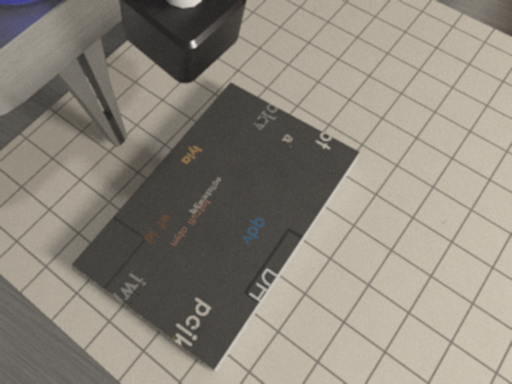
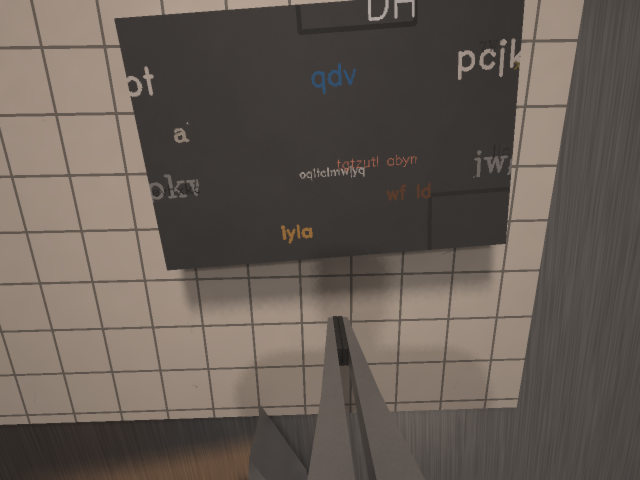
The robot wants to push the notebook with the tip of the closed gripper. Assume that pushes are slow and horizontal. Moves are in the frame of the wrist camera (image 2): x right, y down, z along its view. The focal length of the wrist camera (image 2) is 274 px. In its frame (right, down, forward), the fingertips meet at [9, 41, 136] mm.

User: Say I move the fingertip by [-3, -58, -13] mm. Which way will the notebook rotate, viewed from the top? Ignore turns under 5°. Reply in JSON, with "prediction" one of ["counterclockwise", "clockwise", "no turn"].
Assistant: {"prediction": "no turn"}
